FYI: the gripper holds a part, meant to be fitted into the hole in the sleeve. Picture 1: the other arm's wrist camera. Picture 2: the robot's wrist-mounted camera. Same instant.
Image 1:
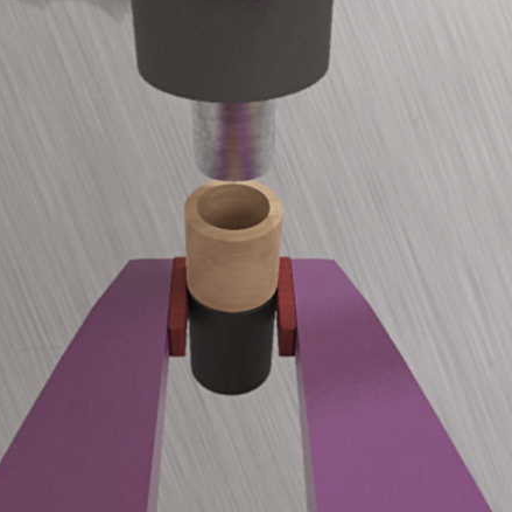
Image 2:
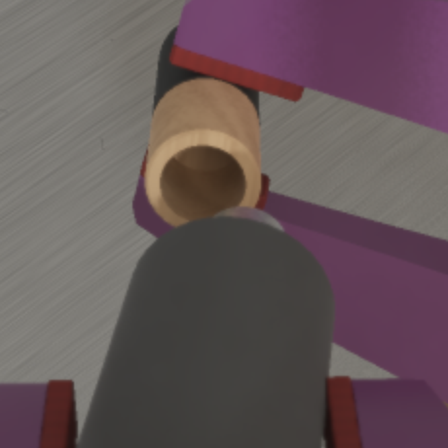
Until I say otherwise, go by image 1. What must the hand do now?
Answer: Swing the part's back end 6 deg nearer to the camera, pivoting on its leading end. Move the part 5.1 mm further from the camera. Then guide it straight in.
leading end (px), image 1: (234, 162)
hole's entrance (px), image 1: (233, 206)
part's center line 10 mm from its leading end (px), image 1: (233, 86)
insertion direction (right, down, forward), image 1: [-0.01, 0.70, 0.71]
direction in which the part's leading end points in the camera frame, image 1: [0.01, 0.78, 0.63]
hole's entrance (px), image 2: (202, 184)
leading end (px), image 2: (244, 244)
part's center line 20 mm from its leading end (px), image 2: (223, 346)
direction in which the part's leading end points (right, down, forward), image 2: [0.13, -0.65, 0.75]
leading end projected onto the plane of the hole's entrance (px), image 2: (244, 195)
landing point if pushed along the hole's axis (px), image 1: (233, 230)
